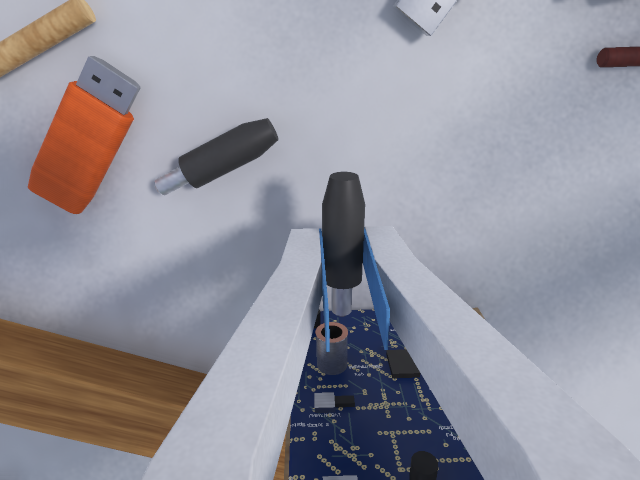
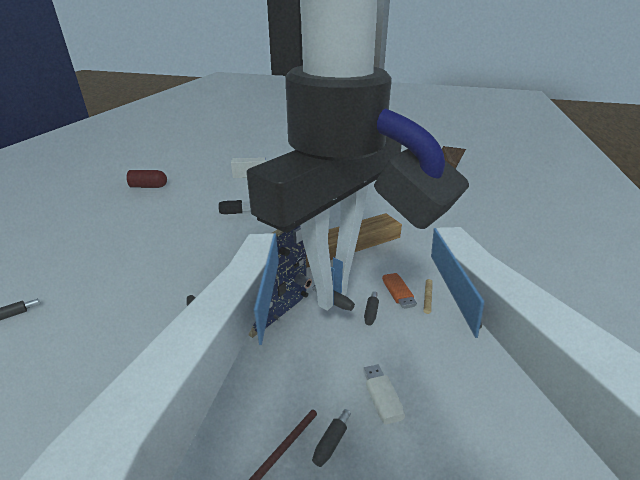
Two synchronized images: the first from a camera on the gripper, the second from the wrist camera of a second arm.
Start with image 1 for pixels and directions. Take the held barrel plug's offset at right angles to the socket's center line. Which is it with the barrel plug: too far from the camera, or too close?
Too close to the camera, 1.8 mm.
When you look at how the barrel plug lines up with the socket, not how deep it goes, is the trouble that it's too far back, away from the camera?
No
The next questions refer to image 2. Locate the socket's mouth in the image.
(308, 283)
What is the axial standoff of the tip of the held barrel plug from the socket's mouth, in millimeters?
8.2 mm
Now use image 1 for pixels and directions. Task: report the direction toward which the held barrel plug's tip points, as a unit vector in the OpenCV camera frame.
[0.02, 0.89, 0.46]
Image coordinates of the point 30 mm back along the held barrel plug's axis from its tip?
(343, 212)
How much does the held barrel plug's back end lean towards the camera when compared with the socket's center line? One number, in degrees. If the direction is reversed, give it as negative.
1
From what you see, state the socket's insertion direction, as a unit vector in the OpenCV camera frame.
[0.03, 0.90, 0.44]
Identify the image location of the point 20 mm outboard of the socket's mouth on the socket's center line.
(331, 271)
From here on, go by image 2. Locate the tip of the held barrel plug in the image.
(313, 287)
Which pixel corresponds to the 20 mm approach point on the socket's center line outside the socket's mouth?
(327, 293)
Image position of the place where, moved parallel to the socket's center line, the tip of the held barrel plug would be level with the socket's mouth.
(306, 283)
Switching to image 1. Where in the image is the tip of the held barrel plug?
(341, 312)
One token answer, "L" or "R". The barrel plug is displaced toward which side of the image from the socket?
R
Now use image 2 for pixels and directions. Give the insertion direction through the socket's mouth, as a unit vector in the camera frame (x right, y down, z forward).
[-0.79, -0.34, 0.51]
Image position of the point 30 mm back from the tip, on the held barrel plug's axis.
(342, 302)
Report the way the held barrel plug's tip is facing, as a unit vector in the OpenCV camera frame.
[-0.78, -0.33, 0.53]
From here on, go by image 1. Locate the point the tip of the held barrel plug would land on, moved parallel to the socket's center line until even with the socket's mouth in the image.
(341, 336)
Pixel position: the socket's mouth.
(331, 332)
